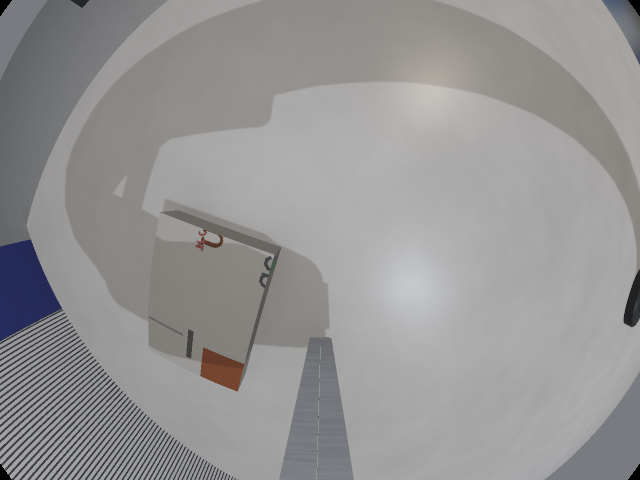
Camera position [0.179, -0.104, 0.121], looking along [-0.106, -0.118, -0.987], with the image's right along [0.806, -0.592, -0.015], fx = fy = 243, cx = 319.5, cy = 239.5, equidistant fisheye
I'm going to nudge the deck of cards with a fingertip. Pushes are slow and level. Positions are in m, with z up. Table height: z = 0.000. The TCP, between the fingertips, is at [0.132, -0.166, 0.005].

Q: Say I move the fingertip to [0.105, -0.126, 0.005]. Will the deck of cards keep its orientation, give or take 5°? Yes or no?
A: Yes
